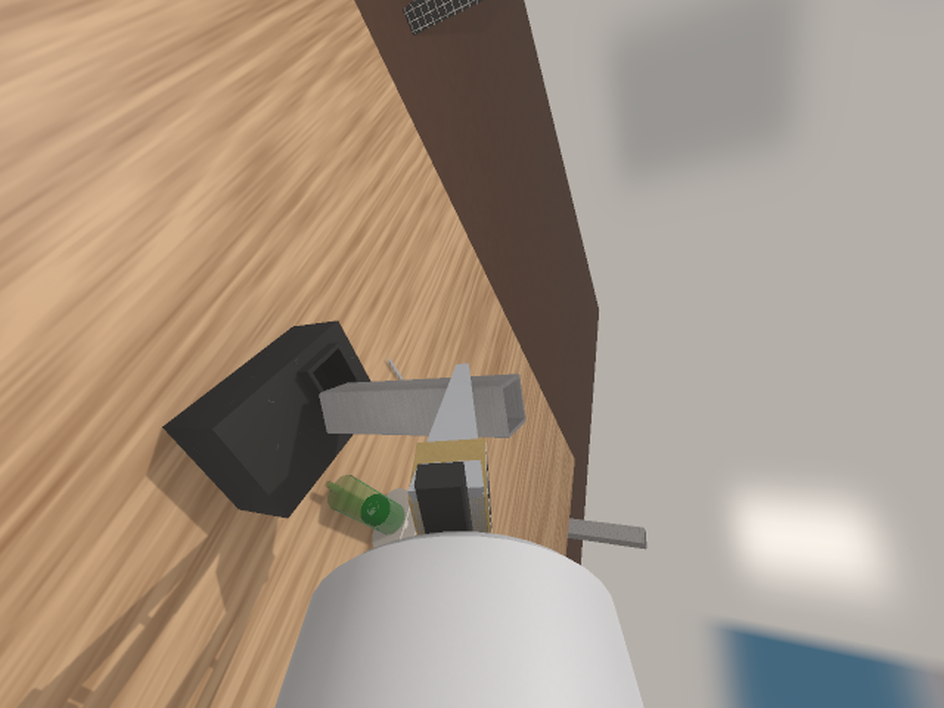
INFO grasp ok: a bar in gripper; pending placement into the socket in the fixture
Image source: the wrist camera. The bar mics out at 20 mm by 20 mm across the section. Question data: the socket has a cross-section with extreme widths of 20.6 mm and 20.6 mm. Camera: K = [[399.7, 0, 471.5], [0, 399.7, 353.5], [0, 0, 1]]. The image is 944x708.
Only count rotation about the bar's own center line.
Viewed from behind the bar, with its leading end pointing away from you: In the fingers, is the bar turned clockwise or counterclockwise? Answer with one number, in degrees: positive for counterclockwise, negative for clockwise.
-20
